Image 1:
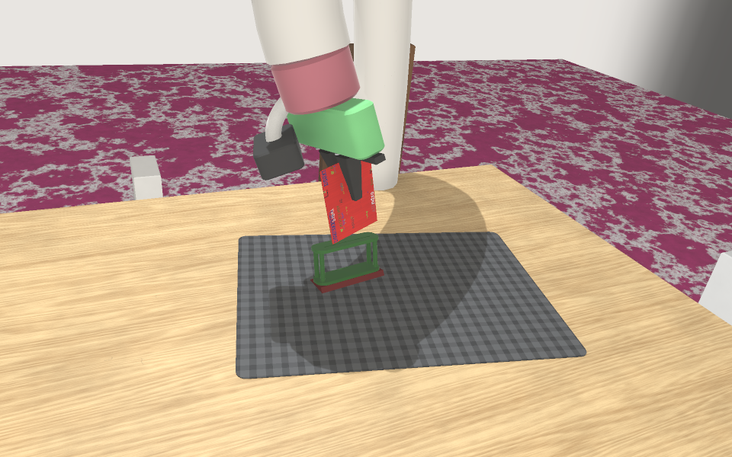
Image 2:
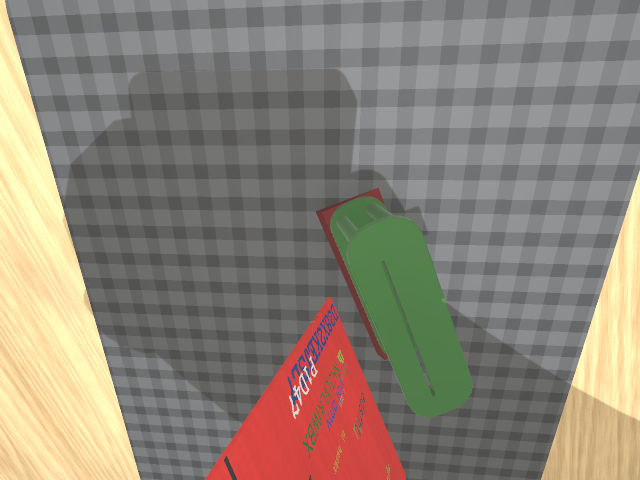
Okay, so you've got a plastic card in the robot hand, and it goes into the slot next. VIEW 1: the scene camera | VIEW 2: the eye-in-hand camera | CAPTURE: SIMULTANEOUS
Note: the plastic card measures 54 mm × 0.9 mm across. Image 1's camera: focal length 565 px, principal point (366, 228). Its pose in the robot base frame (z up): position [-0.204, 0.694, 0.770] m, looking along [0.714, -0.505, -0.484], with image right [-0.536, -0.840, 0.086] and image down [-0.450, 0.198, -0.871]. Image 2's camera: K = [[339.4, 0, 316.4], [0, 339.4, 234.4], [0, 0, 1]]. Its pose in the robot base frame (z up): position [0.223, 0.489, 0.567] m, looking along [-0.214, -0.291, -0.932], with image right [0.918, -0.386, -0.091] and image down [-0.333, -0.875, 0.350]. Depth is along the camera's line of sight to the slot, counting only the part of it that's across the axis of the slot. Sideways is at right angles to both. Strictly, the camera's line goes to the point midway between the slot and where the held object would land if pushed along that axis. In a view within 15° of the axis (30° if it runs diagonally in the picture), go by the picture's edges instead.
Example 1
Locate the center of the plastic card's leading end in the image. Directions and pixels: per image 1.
(355, 232)

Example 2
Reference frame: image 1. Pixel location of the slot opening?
(347, 241)

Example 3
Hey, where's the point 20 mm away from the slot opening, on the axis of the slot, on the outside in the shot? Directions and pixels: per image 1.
(346, 223)

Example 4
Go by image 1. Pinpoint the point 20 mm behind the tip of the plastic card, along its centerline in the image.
(353, 216)

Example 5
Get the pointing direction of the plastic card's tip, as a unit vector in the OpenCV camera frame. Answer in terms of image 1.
[0.10, 0.76, 0.64]

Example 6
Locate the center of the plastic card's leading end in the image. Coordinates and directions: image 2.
(367, 386)

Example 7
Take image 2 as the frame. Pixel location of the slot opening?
(410, 333)

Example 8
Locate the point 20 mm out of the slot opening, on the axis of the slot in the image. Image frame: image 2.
(438, 374)

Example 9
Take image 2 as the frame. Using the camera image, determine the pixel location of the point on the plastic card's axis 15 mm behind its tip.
(360, 422)

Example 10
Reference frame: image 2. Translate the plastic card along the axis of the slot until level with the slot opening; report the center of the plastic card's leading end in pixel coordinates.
(355, 352)

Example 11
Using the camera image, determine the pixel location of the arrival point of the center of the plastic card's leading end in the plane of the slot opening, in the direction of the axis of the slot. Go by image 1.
(355, 246)

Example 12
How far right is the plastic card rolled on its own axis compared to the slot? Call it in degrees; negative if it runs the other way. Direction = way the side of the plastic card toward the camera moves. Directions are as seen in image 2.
-1

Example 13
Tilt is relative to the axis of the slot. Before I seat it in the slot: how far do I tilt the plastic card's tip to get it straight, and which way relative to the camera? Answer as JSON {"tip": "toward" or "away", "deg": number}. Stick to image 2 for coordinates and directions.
{"tip": "toward", "deg": 16}

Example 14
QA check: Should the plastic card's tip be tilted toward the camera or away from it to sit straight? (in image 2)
The tip should be tilted 16° toward the camera.

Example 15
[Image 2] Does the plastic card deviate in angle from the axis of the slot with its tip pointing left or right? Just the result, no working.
right

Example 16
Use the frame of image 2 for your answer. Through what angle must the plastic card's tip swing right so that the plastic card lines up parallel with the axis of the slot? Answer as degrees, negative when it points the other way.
-15

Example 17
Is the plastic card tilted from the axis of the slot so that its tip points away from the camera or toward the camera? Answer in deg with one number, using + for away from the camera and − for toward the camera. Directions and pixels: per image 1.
21

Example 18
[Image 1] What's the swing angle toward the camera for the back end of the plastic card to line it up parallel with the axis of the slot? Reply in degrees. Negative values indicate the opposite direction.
-21
